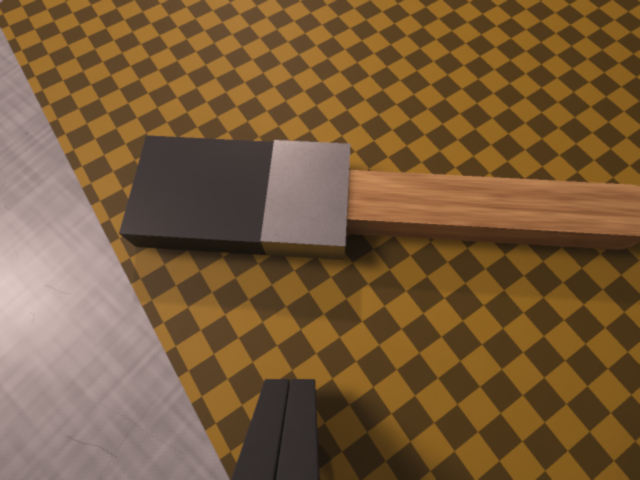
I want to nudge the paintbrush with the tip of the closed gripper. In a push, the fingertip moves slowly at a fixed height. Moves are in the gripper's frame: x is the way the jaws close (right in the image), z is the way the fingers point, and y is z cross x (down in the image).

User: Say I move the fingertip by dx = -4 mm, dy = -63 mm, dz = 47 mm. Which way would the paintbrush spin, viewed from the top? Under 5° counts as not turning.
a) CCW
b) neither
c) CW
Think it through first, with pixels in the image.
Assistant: The push goes from (290, 402) to (285, 161).
In the image, it goes mostly up.
The center of mass is at (348, 202).
The push's line passes left of the center of mass.
Pushing up, left of the center of mass, turns it clockwise.
Answer: c
